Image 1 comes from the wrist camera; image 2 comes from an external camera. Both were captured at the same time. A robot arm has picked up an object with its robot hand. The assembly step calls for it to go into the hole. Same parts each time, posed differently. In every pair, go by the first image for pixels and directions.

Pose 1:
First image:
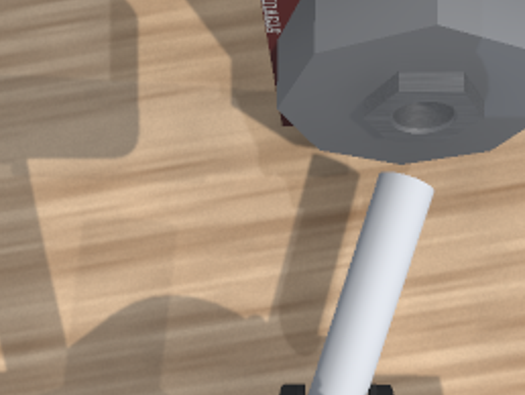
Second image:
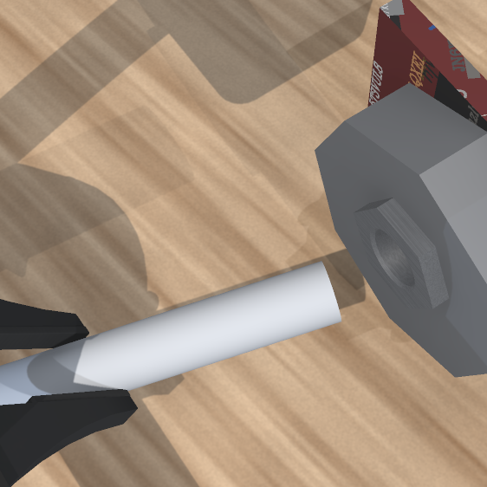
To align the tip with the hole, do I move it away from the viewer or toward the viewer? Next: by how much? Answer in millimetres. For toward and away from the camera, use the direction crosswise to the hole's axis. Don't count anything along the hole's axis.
Toward, 4.5 mm

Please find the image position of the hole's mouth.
(423, 118)

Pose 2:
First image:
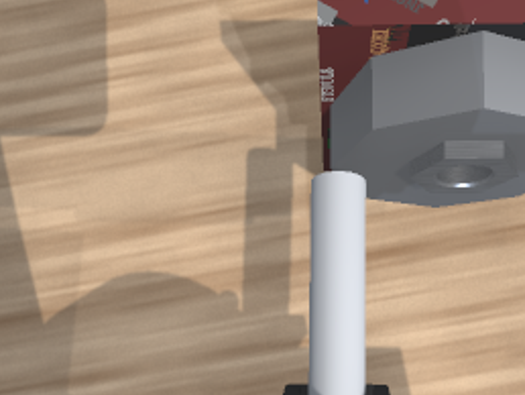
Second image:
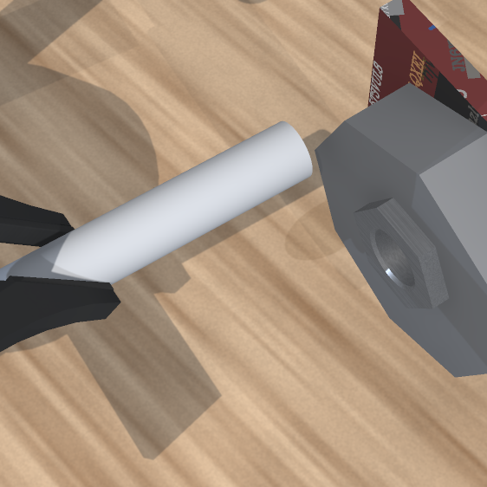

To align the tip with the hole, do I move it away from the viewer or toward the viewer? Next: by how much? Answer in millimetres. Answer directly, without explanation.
Away, 6.9 mm

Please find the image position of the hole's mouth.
(464, 177)

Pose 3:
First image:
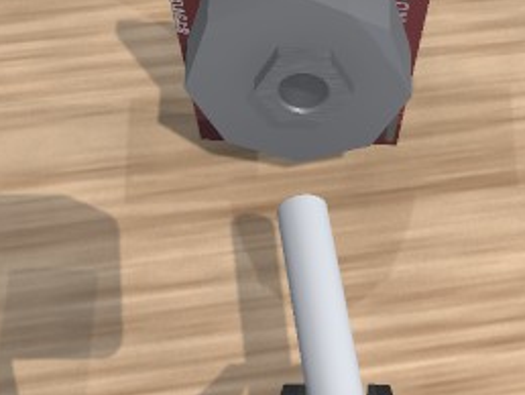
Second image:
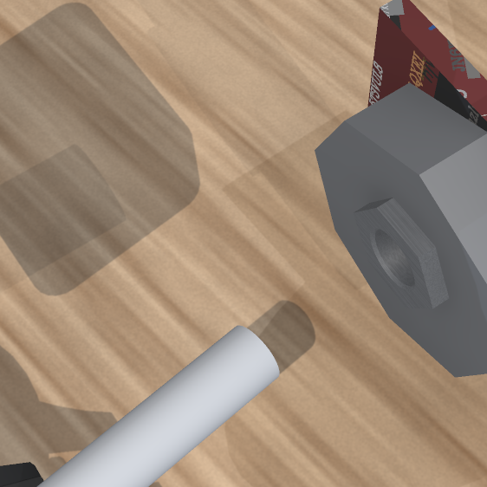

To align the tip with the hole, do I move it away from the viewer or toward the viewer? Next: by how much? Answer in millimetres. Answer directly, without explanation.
Toward, 3.3 mm

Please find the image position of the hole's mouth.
(303, 93)

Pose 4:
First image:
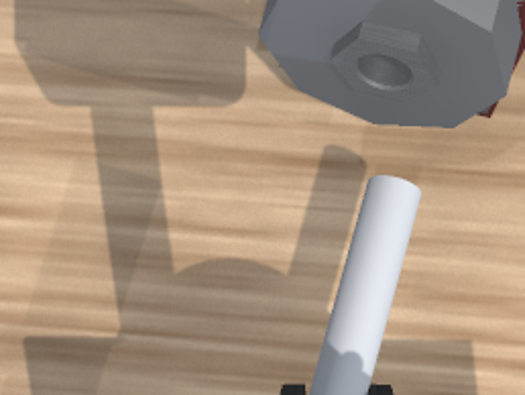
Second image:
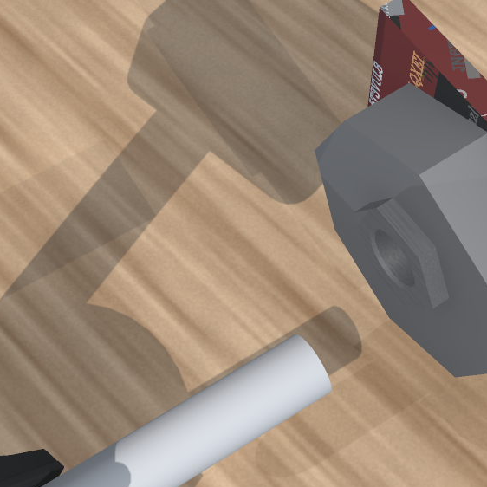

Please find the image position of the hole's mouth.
(383, 73)

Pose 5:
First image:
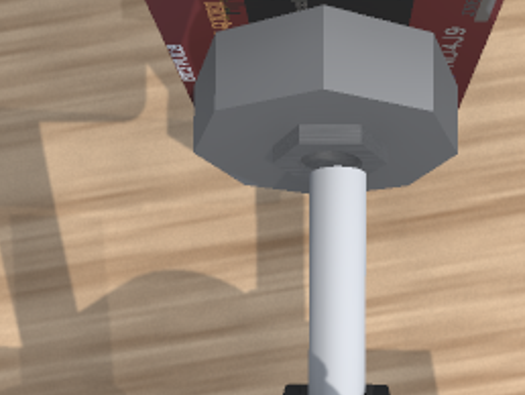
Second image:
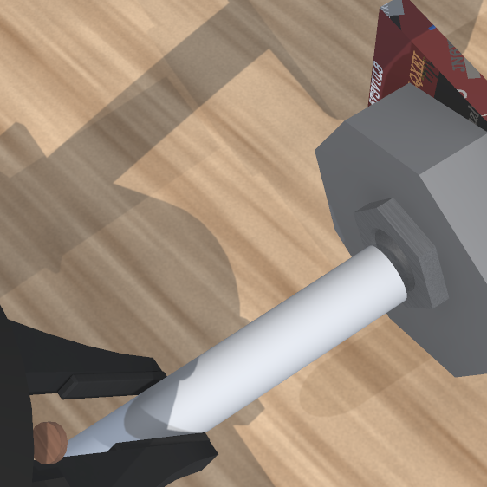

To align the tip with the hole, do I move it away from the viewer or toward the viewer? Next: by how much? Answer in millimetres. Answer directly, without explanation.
0.0 mm

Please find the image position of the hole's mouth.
(330, 163)
